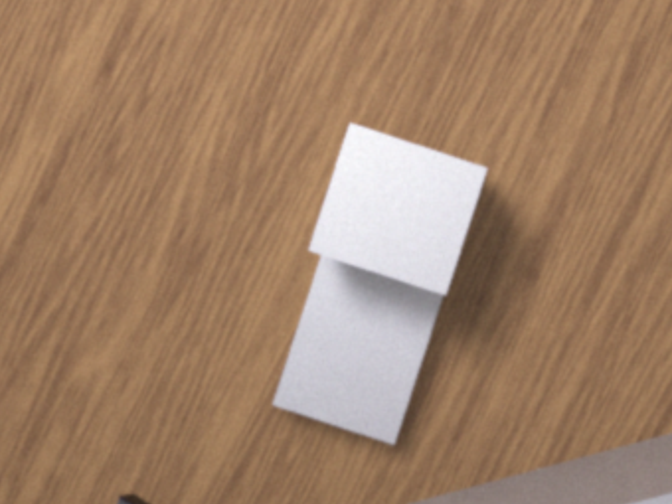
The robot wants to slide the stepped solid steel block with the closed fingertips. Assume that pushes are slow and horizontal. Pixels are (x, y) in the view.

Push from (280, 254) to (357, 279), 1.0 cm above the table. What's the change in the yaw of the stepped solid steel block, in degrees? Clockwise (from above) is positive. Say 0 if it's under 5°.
-15
